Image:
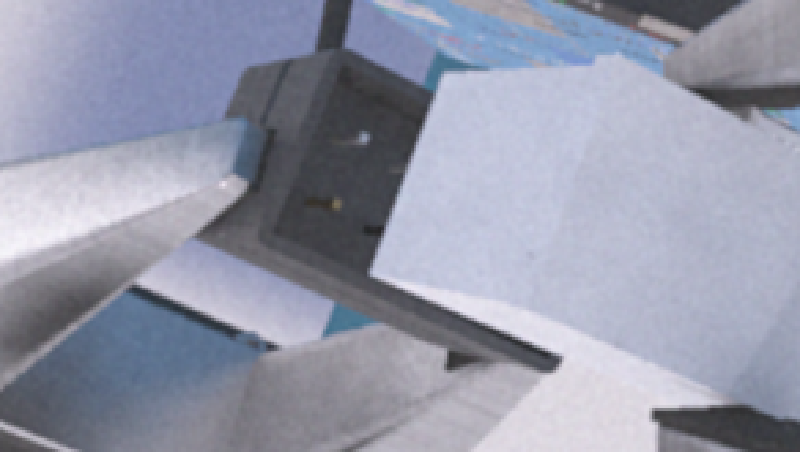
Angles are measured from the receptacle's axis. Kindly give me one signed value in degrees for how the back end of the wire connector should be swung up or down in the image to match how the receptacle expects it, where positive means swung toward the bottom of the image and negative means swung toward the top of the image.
-1.6°
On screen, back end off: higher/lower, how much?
Lower, 1.6°
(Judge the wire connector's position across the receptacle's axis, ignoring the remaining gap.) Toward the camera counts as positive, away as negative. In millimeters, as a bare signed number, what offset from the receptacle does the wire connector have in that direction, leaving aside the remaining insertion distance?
1.3
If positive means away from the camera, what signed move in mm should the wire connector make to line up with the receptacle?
+1.3 mm
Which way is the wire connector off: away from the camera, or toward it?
toward
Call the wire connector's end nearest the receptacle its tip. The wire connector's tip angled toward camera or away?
toward
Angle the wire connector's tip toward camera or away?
away
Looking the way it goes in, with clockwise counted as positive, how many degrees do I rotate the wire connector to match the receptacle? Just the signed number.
+2.1
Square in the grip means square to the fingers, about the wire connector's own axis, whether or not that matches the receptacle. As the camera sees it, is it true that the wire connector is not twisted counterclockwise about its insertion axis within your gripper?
Yes
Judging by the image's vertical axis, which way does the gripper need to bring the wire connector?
Up
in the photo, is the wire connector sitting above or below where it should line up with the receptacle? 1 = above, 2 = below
2
